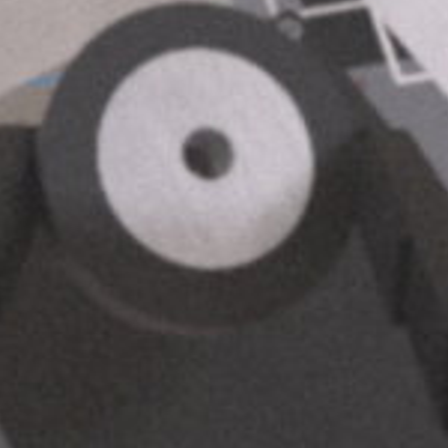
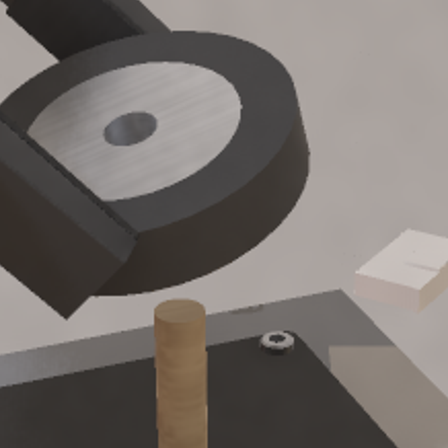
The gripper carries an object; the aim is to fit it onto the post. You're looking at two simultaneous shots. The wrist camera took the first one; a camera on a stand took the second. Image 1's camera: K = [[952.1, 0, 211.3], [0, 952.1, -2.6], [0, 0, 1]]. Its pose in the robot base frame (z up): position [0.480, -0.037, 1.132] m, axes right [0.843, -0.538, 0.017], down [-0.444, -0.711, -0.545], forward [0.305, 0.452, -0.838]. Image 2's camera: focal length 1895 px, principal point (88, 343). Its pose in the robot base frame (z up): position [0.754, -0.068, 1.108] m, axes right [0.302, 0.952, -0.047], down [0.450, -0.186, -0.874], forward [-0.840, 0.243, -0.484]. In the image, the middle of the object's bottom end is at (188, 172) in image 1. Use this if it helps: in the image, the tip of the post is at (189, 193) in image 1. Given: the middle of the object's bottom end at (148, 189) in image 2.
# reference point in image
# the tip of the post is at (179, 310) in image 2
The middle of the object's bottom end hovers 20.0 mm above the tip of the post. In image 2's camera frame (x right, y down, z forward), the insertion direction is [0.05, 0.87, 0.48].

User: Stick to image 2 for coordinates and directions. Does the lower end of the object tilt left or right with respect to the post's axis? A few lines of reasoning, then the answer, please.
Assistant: Lower end at (148, 189)
10 mm back along its center line: (132, 136)
If it were straight, that would be at (146, 127)
The difference has a component of 13.9 px left
At about 6.89 px/mm, that's 13.9 / 6.89 = 2.0 mm
Its back end leans asin(2.0 / 10) = 12° that way, so its lower end points right
=> Right

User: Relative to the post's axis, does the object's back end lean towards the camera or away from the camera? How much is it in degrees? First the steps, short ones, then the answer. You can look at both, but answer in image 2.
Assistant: If it were straight, the object would be seen about 66° from end-on
It's seen about 54° from end-on
Its back end leans 66 - 54 = 12° towards the camera, so its lower end points away from the camera
=> Towards, 12 deg

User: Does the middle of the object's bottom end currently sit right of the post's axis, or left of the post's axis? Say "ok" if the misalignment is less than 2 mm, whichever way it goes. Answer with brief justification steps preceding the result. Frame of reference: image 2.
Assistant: Lower end at (148, 189), post at (179, 310)
Gap along the axis ≈ 20.0 mm
Pushed straight on, it lands at (152, 308)
Its miss has a component of 26.9 px left
Scale that way ≈ 6.54 px/mm
Offset = 26.9 / 6.54 = 4.1 mm
=> Left
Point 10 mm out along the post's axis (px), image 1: (189, 171)
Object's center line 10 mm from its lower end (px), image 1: (205, 156)
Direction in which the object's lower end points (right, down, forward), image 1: [-0.27, 0.40, 0.88]
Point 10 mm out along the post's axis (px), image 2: (177, 251)
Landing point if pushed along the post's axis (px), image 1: (189, 216)
